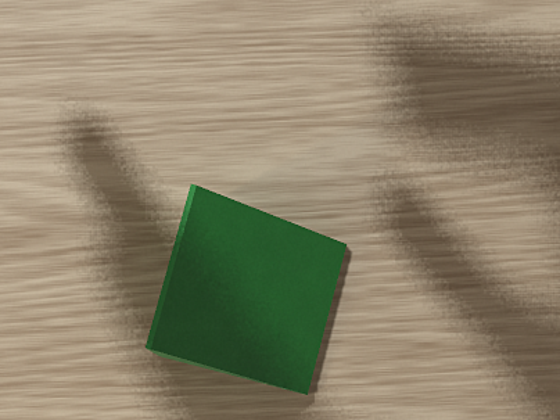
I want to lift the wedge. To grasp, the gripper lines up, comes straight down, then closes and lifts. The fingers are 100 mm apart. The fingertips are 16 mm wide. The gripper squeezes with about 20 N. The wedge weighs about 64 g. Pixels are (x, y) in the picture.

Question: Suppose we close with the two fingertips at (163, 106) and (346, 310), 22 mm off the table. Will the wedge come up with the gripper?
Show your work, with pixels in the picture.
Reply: Way in: clear.
The fingers overlap it by 11 mm from their tips.
They meet a corner or a slope.
That's too steep for friction to hold.
Answer: No
